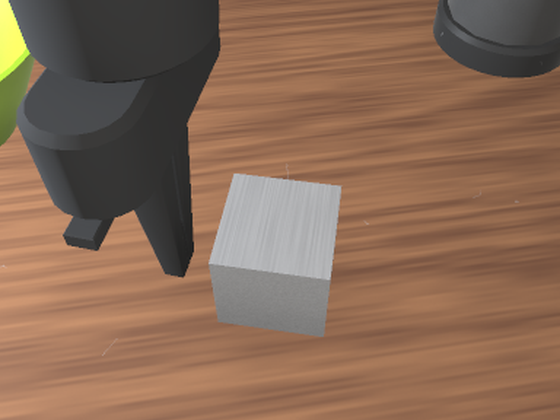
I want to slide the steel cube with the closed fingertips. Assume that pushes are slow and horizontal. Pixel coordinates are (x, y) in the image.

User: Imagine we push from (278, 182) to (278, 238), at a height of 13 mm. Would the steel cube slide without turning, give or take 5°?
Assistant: Yes
